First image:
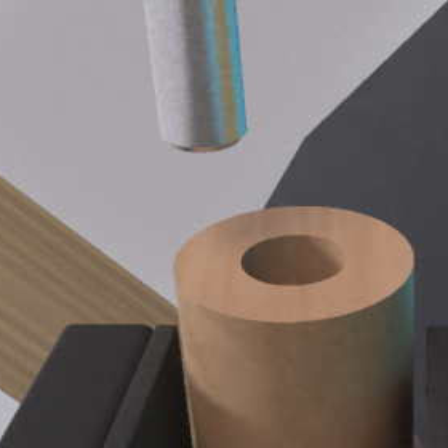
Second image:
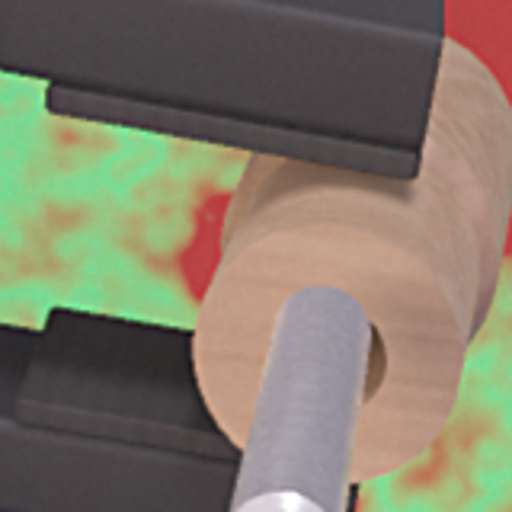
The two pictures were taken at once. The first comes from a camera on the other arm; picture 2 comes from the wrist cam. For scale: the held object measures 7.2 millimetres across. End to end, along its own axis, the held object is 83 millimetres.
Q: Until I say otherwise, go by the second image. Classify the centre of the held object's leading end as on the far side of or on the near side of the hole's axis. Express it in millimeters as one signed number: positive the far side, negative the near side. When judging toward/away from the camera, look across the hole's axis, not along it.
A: -6.7

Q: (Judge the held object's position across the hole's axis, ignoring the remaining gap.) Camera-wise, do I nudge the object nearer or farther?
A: farther

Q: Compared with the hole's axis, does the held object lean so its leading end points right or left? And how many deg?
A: 2.9 degrees left

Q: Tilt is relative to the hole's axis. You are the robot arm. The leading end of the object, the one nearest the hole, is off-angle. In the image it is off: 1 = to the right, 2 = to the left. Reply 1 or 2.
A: 2
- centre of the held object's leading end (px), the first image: (205, 140)
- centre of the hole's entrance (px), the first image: (294, 259)
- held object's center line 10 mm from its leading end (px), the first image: (191, 17)
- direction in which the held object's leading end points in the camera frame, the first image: [0.01, 0.82, 0.57]
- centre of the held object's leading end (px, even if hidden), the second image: (323, 329)
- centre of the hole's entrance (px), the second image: (327, 359)
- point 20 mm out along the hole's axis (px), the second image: (294, 461)
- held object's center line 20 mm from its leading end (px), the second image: (302, 438)
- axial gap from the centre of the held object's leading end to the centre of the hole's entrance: 11.2 mm
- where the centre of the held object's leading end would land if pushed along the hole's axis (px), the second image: (340, 277)
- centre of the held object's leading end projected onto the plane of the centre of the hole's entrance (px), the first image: (218, 259)

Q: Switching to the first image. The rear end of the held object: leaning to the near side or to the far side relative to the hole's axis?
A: far side
